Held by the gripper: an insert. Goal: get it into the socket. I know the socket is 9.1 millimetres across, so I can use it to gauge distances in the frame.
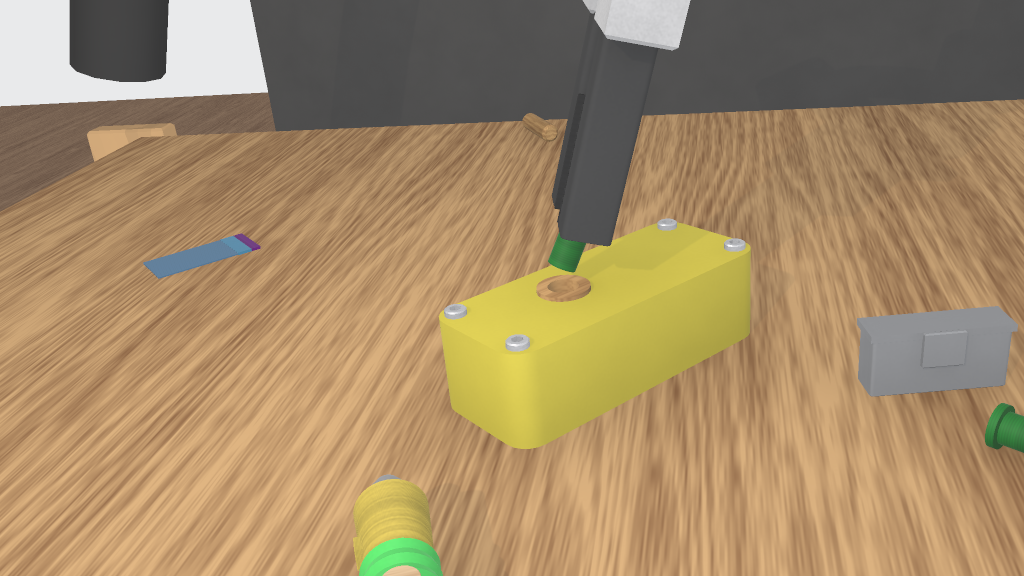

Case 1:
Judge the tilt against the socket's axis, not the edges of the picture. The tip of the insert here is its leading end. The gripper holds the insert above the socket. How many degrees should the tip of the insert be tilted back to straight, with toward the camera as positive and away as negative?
-9.4°
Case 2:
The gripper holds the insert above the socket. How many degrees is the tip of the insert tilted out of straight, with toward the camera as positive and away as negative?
+9.4°
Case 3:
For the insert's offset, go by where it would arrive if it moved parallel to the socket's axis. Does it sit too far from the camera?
Yes.
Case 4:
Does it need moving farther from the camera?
No.
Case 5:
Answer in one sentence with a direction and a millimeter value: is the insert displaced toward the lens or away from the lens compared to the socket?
It is displaced 1.3 mm away from the lens.
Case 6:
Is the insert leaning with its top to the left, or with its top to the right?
Top to the right
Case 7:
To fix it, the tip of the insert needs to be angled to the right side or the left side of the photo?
It needs to be angled to the right side.
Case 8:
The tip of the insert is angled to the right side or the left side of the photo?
It is angled to the left side.
